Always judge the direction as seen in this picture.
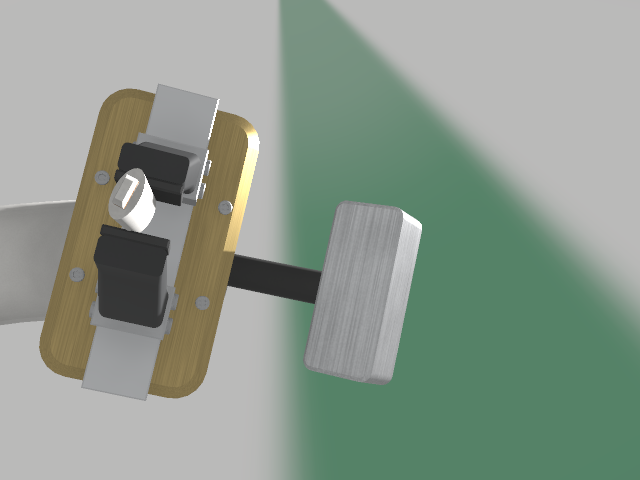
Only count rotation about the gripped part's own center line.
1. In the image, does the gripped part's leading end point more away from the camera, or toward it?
Toward

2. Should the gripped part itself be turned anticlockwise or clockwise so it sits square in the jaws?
Anticlockwise

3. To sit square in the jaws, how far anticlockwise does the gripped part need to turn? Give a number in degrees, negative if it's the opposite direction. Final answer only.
14.1
